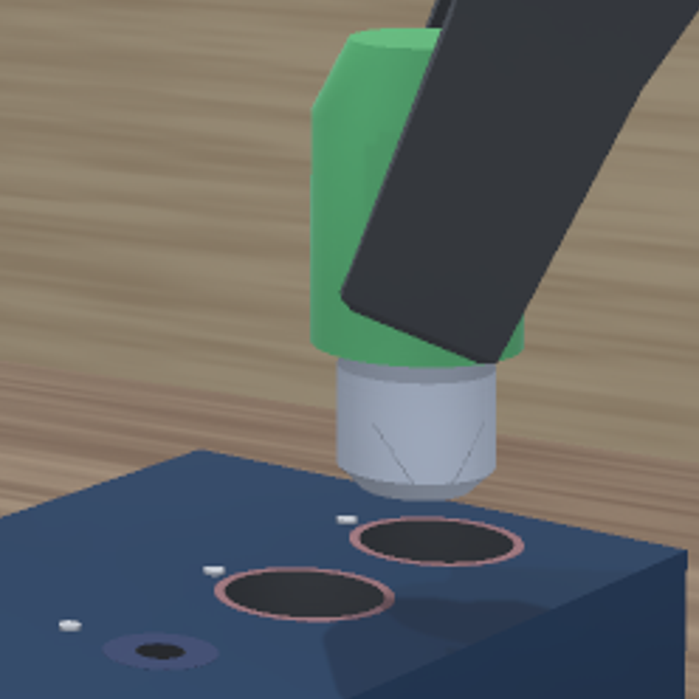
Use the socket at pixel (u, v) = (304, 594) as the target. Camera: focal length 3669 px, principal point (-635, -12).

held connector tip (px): (415, 485)
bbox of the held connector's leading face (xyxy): [360, 471, 470, 500]
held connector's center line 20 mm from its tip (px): (416, 280)
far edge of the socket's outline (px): (305, 571)
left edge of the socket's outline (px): (224, 590)
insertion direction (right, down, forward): [0.03, 0.99, 0.14]
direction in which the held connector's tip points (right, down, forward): [0.03, 0.99, 0.14]
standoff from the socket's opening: 10.9 mm
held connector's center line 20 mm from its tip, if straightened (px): (416, 280)
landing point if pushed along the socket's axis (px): (414, 596)

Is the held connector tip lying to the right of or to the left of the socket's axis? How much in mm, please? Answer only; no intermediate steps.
10.2 mm right

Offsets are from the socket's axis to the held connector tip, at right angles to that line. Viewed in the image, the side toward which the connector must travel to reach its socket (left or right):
Left
